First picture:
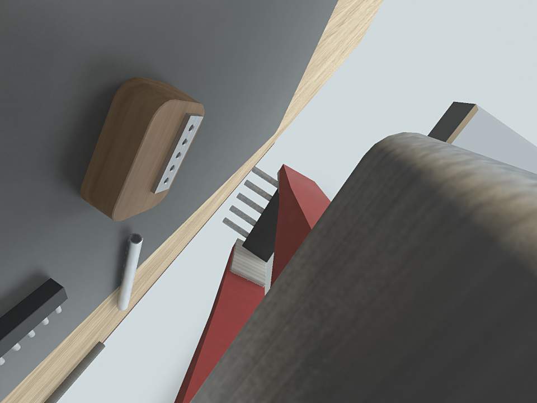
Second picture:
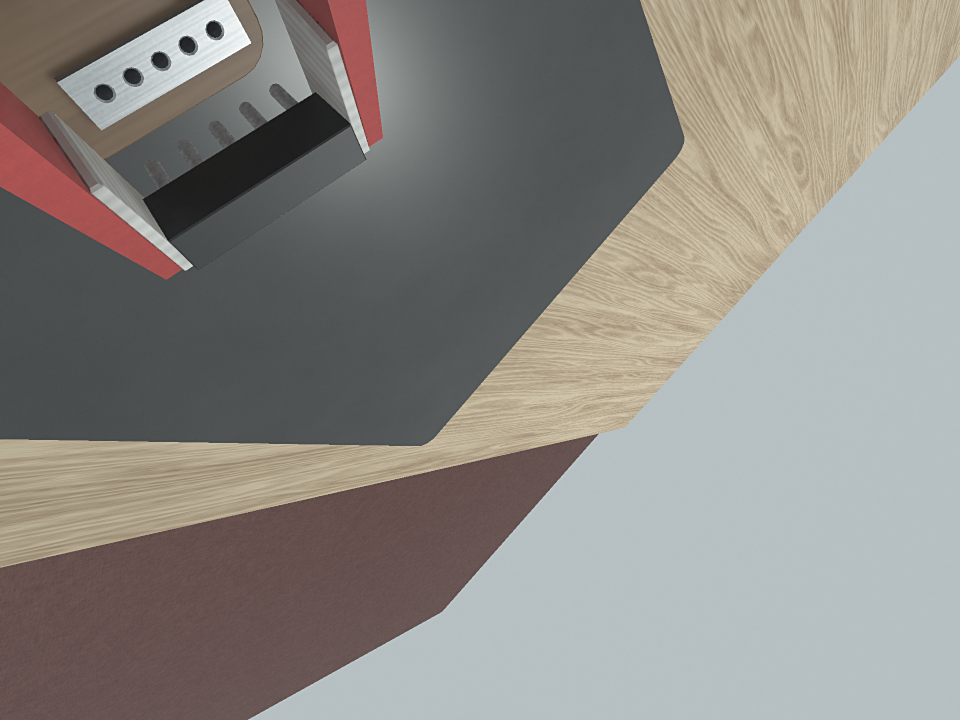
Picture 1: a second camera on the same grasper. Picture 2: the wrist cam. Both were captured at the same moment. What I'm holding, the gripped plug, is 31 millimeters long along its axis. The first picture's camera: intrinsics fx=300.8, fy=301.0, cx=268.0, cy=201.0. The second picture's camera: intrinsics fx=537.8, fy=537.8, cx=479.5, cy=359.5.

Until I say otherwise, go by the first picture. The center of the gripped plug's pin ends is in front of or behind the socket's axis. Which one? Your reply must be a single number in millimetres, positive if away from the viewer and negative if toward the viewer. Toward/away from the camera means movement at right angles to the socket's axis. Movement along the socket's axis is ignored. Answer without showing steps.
-0.2

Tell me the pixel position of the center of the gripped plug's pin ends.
(238, 195)

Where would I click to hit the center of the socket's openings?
(178, 155)

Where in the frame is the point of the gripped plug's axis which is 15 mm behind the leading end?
(262, 211)

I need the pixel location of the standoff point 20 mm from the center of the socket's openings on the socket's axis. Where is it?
(210, 176)

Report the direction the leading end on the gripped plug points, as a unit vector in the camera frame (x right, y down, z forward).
[-0.83, -0.55, 0.08]

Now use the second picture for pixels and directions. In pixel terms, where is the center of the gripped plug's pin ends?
(215, 127)

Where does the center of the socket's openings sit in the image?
(161, 61)

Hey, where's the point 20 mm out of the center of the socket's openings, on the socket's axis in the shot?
(188, 94)

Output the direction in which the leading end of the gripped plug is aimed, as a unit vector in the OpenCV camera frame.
[-0.60, -0.65, 0.46]

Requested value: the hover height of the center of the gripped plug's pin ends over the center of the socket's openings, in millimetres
37.5

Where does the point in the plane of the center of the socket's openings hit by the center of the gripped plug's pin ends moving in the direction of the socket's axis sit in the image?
(160, 60)

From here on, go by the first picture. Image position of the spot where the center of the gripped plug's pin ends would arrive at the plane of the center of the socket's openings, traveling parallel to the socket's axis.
(178, 155)
